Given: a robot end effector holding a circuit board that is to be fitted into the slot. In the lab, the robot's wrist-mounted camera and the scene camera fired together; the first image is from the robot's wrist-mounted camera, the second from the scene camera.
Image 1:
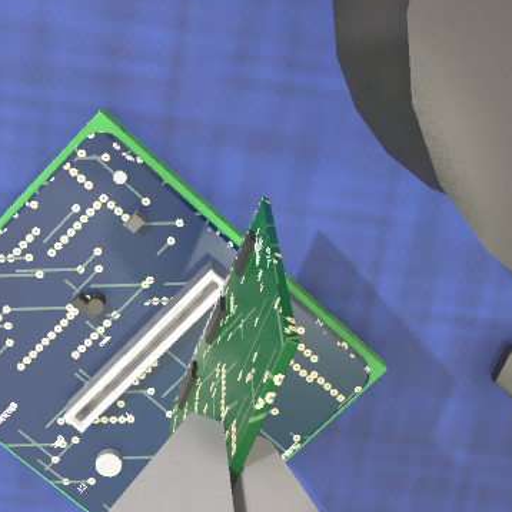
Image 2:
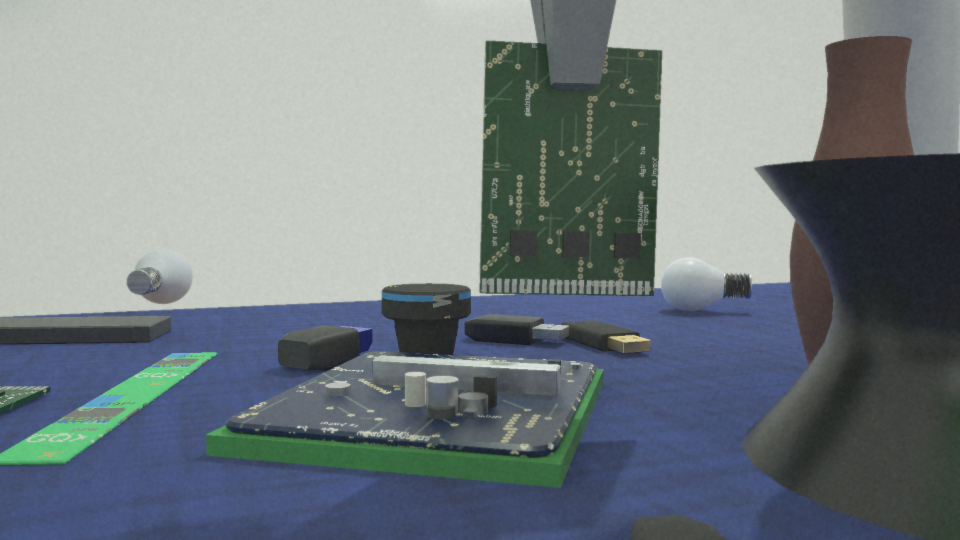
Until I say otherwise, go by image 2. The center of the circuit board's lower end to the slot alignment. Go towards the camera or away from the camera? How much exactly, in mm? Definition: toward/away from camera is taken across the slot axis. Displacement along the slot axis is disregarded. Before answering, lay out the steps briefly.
Image 2: leading end at [567, 294], slot at [465, 361]
Image 1: leading end at [220, 301], slot at [145, 354]
Let g be the gap along the axis, d the offset away from image 2's camera, and s the offset to the right in image 2
s ≈ 27.4 mm
In image 2 it looks 17.6 mm out along the axis: 0.98 g + 0.2 d - 0.01 s = 17.6
In image 1 it looks 13.1 mm across the axis (right is positive): -0.93 d + 0.37 s = 13.1
Solving: g = 18.9 mm, d = -3.2 mm
Answer: 3.2 mm away

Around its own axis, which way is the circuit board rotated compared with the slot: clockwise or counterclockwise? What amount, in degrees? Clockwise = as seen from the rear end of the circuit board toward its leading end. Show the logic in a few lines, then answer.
Across its leading end, its midline runs from [481, 293] to [651, 296]
Matched to the slot, that would run from [482, 291] to [656, 298]
So it's rolled about 21° counterclockwise
Answer: 21° counterclockwise

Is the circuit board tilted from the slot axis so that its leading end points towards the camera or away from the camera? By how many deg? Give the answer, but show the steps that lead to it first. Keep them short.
Leading end at [567, 294]
50 mm back along its center line: [573, 104]
If it were straight, that would be at [569, 103]
The difference has a component of 1.1 px away from the camera
At about 0.56 px/mm, that's 1.1 / 0.56 = 2.0 mm
Its rear end leans asin(2.0 / 50) = 2° that way, so its leading end points towards the camera
Answer: 2° towards

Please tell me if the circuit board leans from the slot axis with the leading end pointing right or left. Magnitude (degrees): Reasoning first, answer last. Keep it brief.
Leading end at [567, 294]
50 mm back along its center line: [573, 104]
If it were straight, that would be at [569, 103]
The difference has a component of 4.0 px right
At about 3.85 px/mm, that's 4.0 / 3.85 = 1.0 mm
Its rear end leans asin(1.0 / 50) = 1° that way, so its leading end points left
Answer: 1° left
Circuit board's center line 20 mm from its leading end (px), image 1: [218, 345]
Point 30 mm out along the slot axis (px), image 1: [132, 429]
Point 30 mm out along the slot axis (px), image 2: [465, 252]
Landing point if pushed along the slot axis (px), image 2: [566, 365]
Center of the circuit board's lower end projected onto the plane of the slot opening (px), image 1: [218, 266]
